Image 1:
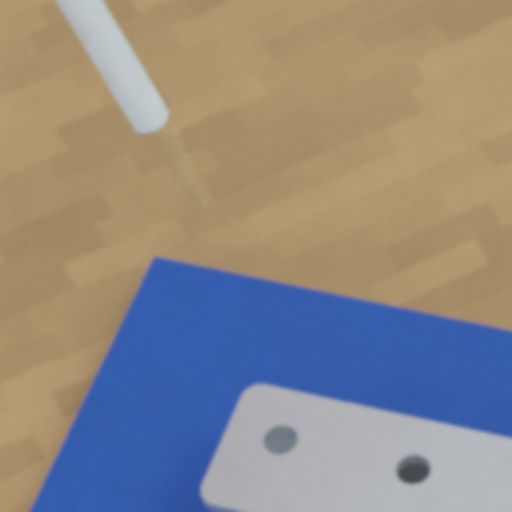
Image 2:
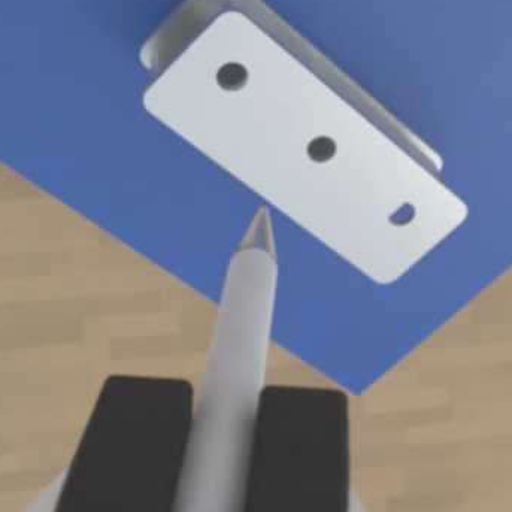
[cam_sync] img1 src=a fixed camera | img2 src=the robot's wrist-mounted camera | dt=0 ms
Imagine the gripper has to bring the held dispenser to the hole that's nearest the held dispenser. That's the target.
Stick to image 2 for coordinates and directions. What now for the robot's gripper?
Swing the held dispenser's rear end 8 degrees right and 15 degrees away from the camera, pivoting on its tip. Move the held dispenser 8.7 mm away from the camera. Then push it straight in.
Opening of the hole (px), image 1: (280, 439)
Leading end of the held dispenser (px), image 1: (206, 211)
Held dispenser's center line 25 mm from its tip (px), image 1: (152, 121)
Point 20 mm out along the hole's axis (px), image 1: (267, 385)
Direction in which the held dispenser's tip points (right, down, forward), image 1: [0.35, 0.67, 0.66]
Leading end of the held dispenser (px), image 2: (263, 210)
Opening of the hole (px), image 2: (232, 76)
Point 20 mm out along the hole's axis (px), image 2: (241, 117)
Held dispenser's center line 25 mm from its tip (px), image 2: (253, 268)
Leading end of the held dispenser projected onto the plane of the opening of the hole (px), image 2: (224, 43)
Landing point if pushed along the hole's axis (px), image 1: (258, 414)
